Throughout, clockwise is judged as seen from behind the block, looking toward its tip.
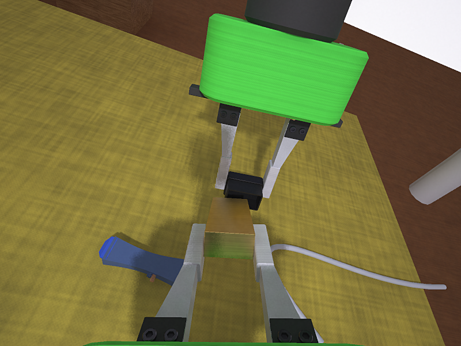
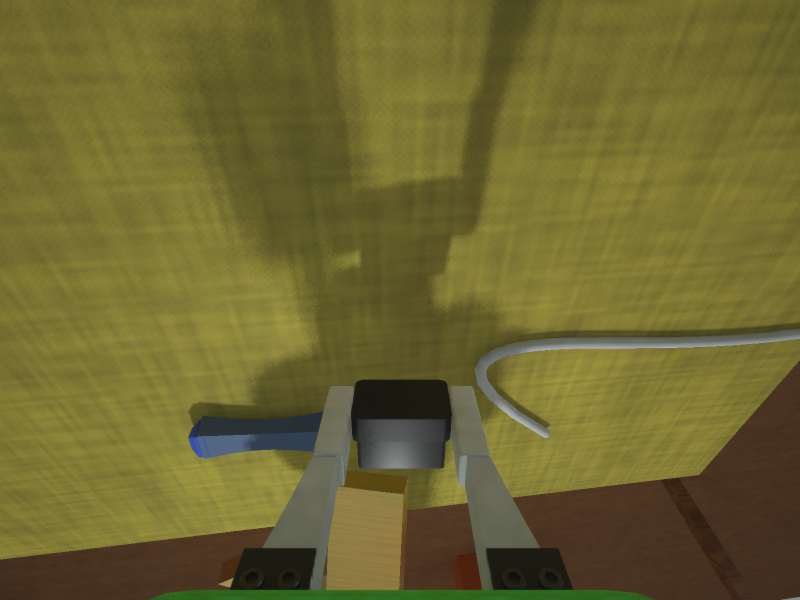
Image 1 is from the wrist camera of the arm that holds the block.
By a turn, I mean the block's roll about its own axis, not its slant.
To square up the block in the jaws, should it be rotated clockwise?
No
